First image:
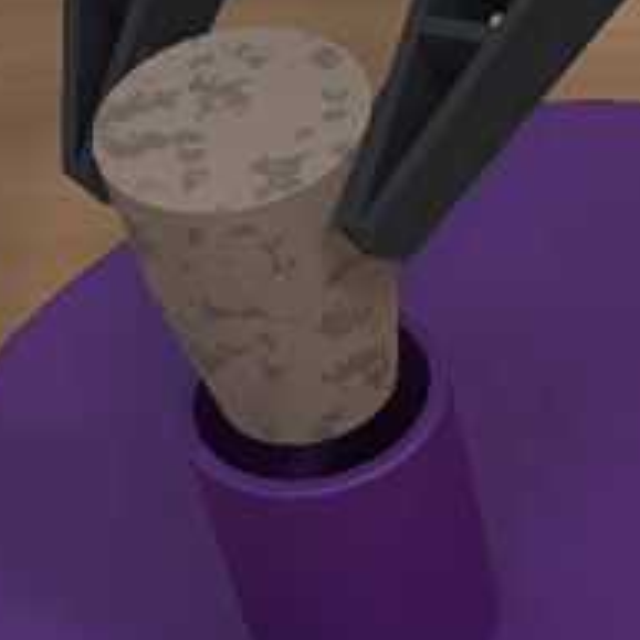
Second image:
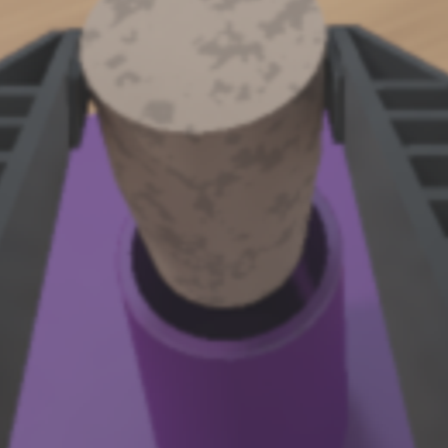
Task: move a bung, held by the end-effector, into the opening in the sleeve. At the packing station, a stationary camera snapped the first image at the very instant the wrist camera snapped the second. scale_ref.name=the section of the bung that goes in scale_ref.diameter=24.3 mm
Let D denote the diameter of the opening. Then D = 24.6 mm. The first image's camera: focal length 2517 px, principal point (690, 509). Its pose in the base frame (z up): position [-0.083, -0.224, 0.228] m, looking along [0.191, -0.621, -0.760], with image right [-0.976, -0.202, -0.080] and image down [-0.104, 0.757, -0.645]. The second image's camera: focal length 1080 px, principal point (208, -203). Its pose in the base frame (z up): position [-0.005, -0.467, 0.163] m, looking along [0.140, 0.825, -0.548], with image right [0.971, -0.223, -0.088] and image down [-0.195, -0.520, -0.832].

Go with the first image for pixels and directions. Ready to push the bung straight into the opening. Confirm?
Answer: Yes. It's lined up and straight, so guide it straight in.
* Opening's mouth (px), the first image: (311, 390)
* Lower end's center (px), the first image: (307, 376)
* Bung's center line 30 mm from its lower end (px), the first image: (243, 155)
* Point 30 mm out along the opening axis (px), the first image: (249, 173)
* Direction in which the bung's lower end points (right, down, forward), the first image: [0.08, 0.65, 0.76]
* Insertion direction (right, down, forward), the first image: [0.08, 0.64, 0.76]
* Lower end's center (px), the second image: (227, 234)
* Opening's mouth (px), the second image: (228, 245)
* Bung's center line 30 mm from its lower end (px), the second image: (206, 64)
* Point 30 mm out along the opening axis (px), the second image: (207, 78)
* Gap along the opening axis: 2.1 mm
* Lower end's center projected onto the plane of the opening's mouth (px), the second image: (228, 245)
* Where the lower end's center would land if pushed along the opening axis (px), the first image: (311, 390)
